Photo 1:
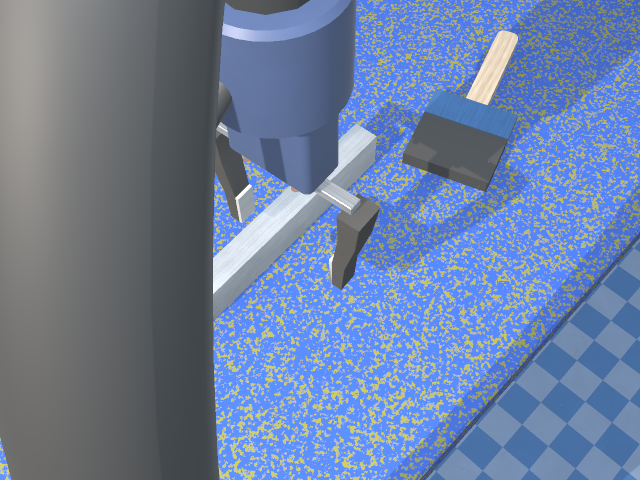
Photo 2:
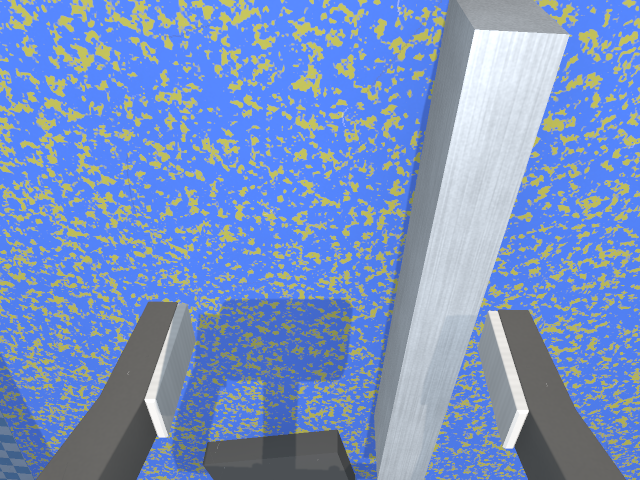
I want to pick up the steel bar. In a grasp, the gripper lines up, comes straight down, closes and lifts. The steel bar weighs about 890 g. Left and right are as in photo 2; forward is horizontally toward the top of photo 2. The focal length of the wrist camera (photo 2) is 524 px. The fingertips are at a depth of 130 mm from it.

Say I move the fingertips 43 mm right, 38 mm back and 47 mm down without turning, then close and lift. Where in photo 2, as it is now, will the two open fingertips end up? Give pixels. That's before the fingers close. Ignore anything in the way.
(354, 300) and (554, 304)

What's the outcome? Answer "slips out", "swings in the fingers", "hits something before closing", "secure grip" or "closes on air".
secure grip
